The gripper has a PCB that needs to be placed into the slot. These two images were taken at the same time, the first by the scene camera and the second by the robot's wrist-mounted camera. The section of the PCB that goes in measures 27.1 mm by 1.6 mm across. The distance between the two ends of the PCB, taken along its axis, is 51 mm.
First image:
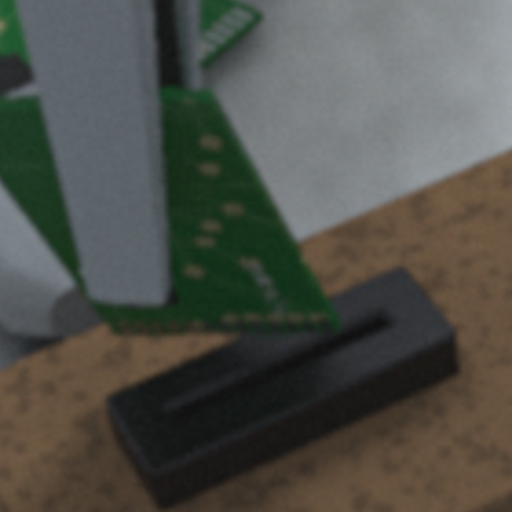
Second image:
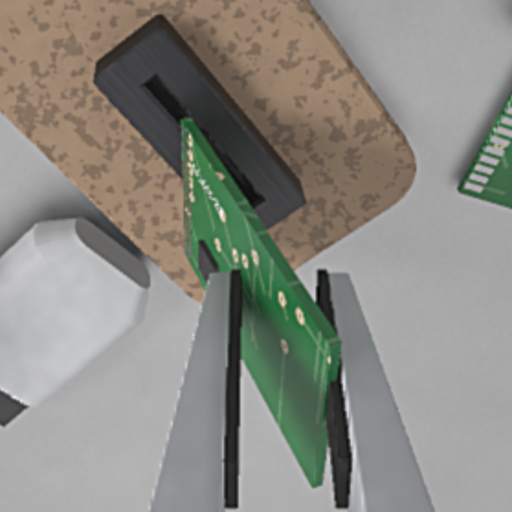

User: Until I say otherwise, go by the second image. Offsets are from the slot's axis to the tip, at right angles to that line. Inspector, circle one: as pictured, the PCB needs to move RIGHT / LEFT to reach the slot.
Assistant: Right
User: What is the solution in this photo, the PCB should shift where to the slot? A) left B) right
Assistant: B
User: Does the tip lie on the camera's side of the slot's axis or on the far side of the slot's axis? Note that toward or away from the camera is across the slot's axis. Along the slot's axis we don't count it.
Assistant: far side
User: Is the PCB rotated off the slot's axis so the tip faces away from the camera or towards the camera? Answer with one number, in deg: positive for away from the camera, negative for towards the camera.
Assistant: -7
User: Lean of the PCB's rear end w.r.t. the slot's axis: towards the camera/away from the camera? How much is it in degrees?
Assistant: away, 7°
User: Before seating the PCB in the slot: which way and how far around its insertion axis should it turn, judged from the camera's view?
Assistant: counterclockwise 36°
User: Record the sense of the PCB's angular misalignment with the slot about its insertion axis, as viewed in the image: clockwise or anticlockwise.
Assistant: clockwise
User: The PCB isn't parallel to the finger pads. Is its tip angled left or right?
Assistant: left
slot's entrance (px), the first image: (282,363)
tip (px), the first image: (227,329)
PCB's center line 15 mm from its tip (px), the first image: (188,270)
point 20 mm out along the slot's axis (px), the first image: (261,241)
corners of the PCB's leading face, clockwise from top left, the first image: (117,325), (340,321), (339,333), (115,337)
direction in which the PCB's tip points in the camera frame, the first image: [0.19, 0.47, 0.86]
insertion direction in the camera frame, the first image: [0.05, 0.71, 0.70]
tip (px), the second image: (187,189)
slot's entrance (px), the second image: (205,146)
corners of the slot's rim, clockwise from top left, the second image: (144,87), (155,78), (261,199), (250,207)
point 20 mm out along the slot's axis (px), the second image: (213,210)
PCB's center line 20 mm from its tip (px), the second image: (232,264)
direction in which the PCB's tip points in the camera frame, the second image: [-0.38, -0.60, 0.70]
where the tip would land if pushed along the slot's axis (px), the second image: (186,184)
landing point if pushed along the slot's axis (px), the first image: (229,339)
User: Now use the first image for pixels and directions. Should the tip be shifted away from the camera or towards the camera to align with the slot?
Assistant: towards
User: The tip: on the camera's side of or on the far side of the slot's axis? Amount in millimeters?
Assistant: far side, 5.2 mm
